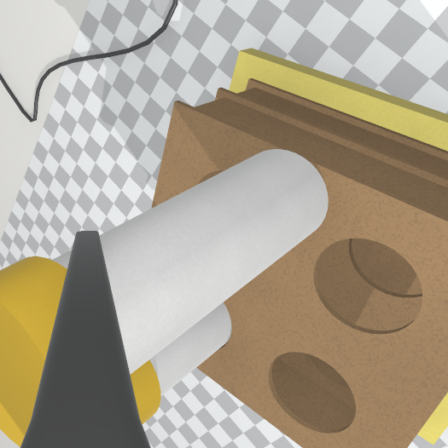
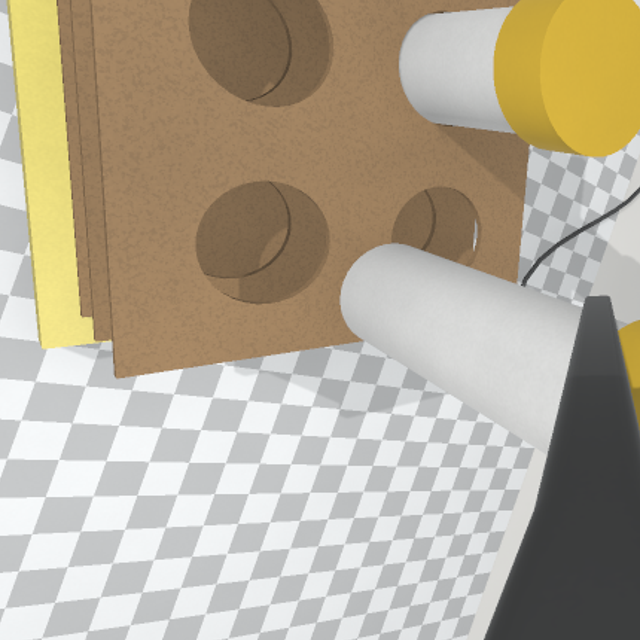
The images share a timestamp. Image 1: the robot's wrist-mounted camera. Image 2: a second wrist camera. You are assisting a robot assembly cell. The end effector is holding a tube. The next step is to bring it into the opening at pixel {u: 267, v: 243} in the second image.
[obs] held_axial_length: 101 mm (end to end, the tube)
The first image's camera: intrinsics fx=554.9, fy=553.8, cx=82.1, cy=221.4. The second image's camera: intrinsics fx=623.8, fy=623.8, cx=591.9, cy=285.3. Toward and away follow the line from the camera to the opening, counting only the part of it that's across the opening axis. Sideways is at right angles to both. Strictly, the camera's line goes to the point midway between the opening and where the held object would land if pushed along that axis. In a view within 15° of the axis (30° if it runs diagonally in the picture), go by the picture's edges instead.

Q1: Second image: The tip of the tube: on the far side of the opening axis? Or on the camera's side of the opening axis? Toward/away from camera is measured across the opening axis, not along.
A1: far side
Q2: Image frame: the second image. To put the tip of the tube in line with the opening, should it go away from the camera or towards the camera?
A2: towards
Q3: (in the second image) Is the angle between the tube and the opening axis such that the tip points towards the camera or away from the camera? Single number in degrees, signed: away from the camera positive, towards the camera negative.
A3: 1
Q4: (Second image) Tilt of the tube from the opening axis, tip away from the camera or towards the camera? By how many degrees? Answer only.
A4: 1° away
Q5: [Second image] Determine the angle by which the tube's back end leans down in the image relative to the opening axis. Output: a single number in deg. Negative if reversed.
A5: -1
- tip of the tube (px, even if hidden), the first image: (282, 194)
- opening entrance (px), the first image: (364, 286)
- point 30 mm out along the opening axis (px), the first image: (314, 335)
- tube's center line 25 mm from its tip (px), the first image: (235, 224)
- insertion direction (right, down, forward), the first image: [0.71, -0.32, 0.62]
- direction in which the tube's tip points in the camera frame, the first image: [0.71, -0.34, 0.61]
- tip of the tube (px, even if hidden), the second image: (389, 293)
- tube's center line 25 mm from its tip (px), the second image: (439, 317)
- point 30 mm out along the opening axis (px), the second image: (322, 274)
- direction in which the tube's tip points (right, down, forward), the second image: [-0.70, -0.22, 0.68]
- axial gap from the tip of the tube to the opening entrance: 0.5 mm
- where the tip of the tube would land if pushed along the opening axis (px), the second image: (388, 293)
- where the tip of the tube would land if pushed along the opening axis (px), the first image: (283, 193)
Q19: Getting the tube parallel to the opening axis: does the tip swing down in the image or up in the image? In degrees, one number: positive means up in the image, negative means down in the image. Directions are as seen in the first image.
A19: -1
